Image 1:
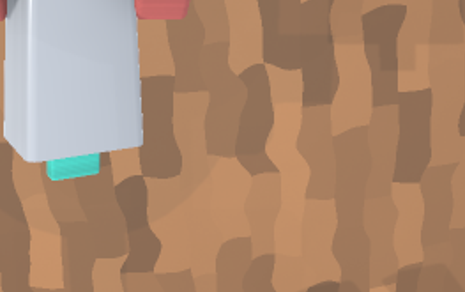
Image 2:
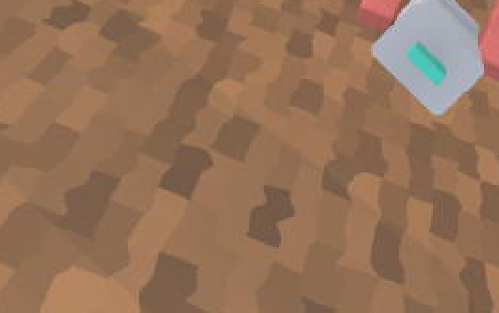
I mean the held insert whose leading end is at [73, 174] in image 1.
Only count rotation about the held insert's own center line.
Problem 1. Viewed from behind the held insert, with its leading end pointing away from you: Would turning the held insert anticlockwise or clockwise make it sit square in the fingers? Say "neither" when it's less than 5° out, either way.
Clockwise

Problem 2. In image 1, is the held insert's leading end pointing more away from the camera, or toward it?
Away

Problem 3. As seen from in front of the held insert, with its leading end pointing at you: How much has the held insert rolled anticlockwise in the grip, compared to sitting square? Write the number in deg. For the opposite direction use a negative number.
-21
